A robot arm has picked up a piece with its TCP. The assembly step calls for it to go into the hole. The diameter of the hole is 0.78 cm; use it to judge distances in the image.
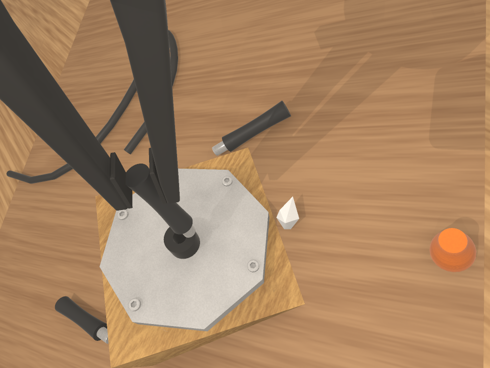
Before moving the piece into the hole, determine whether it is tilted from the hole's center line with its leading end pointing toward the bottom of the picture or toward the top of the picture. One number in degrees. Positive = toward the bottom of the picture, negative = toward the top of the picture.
4
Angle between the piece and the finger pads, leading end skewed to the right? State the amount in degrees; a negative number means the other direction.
15
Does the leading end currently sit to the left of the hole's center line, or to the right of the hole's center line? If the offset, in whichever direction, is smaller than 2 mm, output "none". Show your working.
Leading end at (189, 231), hole at (179, 237)
Gap along the axis ≈ 4.1 mm
Pushed straight in, it lands at (191, 234)
Its miss has a component of 12.1 px to the right
Scale that way ≈ 1.73 px/mm
Offset = 12.1 / 1.73 = 7.0 mm
Answer: right
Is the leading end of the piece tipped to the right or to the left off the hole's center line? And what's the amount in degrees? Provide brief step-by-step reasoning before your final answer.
Leading end at (189, 231)
50 mm back along its center line: (145, 184)
If it were straight, that would be at (159, 189)
The difference has a component of 15.9 px to the left
At about 2.18 px/mm, that's 15.9 / 2.18 = 7.3 mm
Its back end leans asin(7.3 / 50) = 8° that way, so its leading end points to the right
Answer: 8° right
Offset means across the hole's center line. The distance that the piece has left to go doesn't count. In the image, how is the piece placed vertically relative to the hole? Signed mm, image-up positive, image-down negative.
+1.1 mm
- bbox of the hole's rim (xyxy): [172, 230, 186, 243]
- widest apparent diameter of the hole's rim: 14 px
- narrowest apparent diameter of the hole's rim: 12 px
